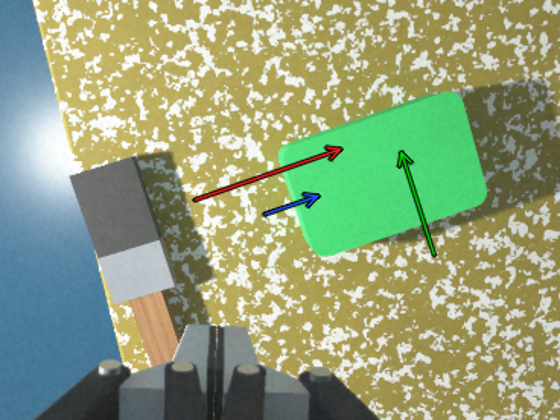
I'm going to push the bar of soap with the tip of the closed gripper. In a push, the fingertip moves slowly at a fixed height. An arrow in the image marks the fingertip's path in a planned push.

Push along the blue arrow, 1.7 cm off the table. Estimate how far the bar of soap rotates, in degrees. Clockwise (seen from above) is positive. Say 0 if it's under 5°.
0
